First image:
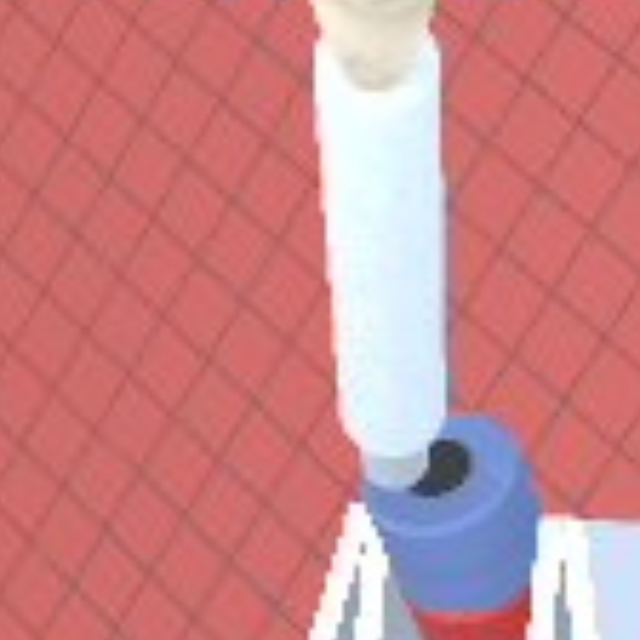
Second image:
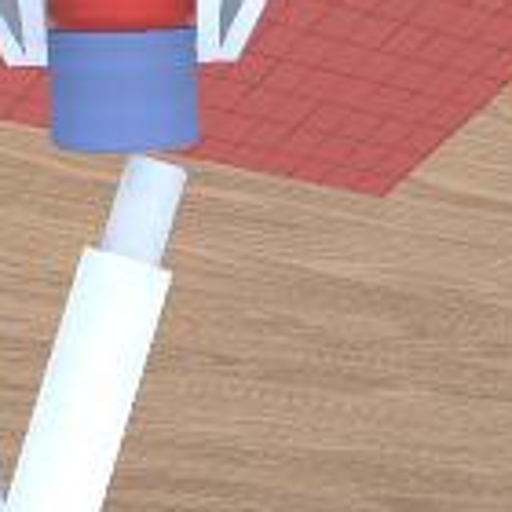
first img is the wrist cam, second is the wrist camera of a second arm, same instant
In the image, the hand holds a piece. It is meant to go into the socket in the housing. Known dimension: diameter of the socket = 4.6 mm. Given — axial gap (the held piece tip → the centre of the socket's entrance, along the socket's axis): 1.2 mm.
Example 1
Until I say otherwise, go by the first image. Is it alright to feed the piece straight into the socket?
No. Swing the piece's back end 9° left and 20° away from the camera, pivoting on its tip. Move the piece 2.2 mm right and 0.8 mm toward the camera. Then slide it straight in.
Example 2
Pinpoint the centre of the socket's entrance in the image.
(436, 468)
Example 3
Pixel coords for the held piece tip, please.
(395, 460)
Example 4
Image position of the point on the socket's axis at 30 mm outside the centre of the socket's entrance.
(295, 121)
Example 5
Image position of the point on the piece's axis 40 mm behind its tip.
(379, 125)
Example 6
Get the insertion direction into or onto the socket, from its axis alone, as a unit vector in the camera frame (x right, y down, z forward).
[0.27, 0.68, 0.68]
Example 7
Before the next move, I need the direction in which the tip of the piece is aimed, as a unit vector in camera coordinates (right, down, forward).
[0.01, 0.48, 0.88]
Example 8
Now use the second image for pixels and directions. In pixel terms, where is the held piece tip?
(158, 162)
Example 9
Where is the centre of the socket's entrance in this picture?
(124, 144)
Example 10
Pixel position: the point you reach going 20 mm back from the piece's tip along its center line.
(72, 441)
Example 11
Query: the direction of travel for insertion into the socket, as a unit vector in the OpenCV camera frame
[-0.03, -0.99, -0.17]
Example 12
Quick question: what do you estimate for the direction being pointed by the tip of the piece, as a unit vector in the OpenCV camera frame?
[0.29, -0.96, 0.04]
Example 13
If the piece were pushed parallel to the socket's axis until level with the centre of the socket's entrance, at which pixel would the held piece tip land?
(157, 144)
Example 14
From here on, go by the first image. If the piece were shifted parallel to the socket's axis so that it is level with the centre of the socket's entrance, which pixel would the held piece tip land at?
(400, 473)
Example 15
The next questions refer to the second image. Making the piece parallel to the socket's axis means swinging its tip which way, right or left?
left
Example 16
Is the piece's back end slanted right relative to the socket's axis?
no
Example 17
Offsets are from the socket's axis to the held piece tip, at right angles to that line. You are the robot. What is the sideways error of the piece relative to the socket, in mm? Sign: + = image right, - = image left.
+2.3 mm
